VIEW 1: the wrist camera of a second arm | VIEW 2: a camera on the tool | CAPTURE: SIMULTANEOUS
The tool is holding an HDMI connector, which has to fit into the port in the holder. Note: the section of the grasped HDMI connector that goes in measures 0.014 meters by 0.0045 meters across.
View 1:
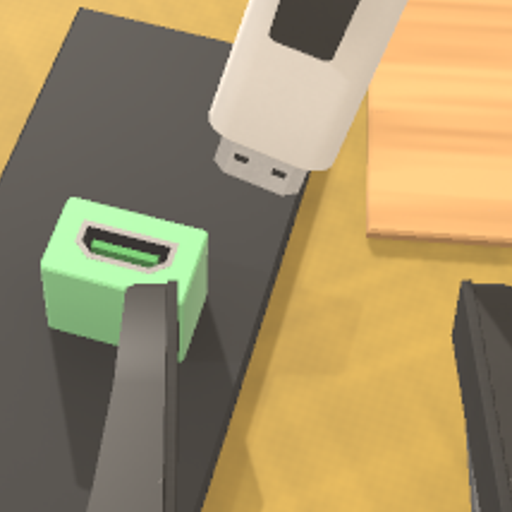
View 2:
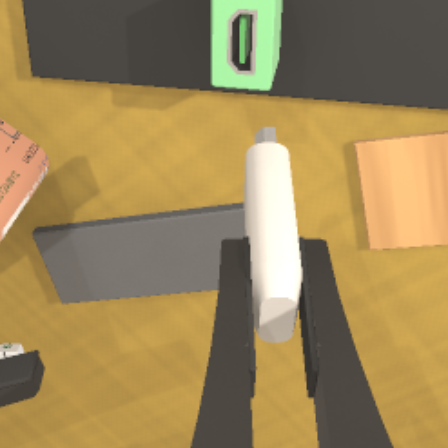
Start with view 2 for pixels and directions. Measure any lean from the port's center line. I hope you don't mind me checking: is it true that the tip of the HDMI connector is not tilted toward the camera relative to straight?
No
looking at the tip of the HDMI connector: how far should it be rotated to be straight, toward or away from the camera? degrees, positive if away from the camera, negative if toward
+8°
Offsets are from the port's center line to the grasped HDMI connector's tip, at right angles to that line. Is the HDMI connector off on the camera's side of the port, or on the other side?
the other side
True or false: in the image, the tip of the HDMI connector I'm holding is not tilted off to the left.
False
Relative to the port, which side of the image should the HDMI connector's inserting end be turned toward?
Right
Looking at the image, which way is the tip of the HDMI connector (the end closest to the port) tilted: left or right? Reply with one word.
left
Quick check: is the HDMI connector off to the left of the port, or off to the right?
It's off to the right.
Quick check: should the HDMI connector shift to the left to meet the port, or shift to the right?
It should shift to the left.
